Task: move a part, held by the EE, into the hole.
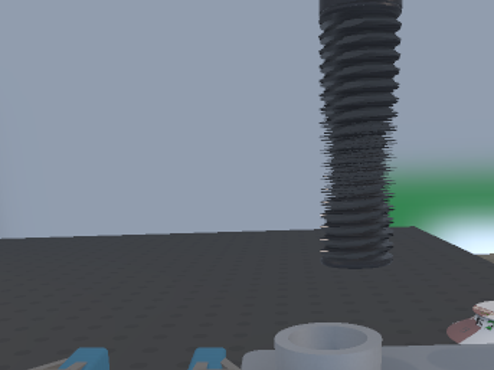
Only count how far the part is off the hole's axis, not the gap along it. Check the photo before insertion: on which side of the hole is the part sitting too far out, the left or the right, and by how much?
The right, 7 mm
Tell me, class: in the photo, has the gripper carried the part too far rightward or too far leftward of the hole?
It has carried it too far rightward.
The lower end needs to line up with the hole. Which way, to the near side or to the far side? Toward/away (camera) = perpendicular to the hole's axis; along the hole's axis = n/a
Near side
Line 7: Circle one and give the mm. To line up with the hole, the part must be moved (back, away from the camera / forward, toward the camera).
Forward, toward the camera, 9 mm
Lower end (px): (356, 262)
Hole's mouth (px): (327, 337)
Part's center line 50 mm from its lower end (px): (359, 56)
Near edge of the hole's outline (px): (326, 350)
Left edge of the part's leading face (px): (322, 263)
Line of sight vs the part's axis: 80.1°
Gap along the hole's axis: 18 mm
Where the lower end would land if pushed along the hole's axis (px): (354, 327)
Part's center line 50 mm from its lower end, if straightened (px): (359, 56)
